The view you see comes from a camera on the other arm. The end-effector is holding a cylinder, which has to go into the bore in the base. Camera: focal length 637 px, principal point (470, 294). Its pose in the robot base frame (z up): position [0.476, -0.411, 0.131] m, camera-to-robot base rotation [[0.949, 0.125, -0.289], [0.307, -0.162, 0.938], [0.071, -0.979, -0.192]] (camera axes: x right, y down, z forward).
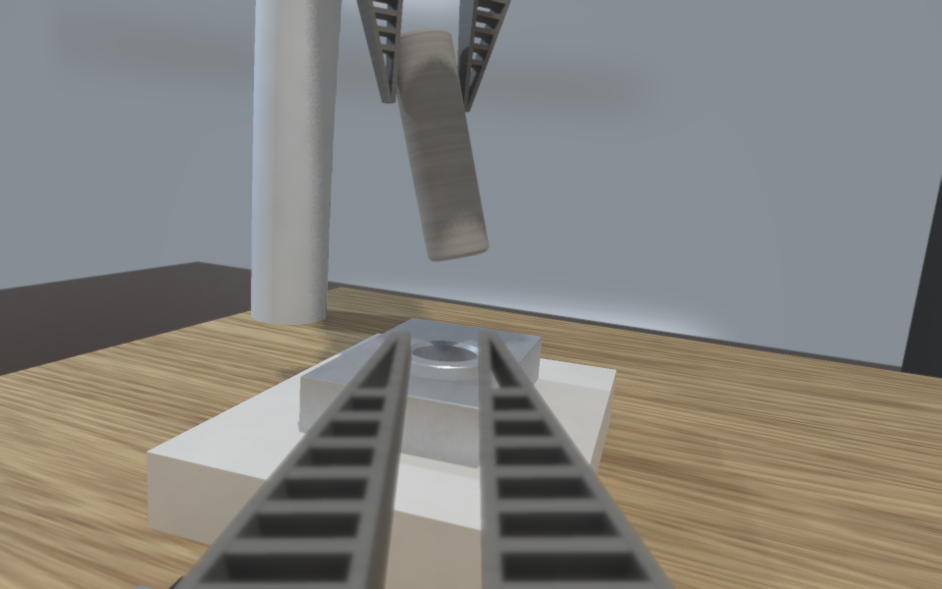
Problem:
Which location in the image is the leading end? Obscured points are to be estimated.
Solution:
(459, 256)
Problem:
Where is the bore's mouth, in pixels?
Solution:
(445, 350)
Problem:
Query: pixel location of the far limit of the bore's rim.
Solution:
(446, 341)
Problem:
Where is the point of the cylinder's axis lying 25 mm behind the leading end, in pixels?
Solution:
(448, 195)
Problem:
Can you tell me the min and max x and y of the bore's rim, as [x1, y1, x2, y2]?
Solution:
[412, 341, 477, 360]
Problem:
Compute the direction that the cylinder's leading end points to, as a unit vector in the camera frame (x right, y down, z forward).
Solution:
[0.18, 0.98, 0.13]
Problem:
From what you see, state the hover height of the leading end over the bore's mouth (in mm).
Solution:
39.4 mm
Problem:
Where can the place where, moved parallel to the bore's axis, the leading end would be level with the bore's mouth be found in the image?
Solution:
(453, 348)
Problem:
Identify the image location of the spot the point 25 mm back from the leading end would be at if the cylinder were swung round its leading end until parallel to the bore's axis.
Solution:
(463, 195)
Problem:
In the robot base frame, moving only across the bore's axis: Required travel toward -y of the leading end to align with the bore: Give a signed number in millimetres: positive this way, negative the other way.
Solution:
4.8
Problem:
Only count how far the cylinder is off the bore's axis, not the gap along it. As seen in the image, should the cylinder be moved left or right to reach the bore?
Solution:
Left
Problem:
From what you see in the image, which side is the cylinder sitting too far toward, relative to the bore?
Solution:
The right
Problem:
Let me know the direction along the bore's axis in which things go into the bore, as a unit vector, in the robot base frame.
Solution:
[0.00, 0.00, -1.00]
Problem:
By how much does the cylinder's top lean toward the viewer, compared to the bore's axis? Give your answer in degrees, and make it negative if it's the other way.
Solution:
-4
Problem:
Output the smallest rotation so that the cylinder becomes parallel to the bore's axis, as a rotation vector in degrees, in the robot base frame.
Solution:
[-1, 15, 0]
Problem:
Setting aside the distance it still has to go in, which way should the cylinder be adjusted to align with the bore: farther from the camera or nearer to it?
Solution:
Nearer
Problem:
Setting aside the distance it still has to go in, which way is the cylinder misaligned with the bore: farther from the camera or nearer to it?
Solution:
Farther
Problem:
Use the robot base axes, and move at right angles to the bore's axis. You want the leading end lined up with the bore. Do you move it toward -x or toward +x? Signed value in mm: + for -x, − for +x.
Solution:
1.8
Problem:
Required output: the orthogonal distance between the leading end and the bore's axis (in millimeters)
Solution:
5.1 mm
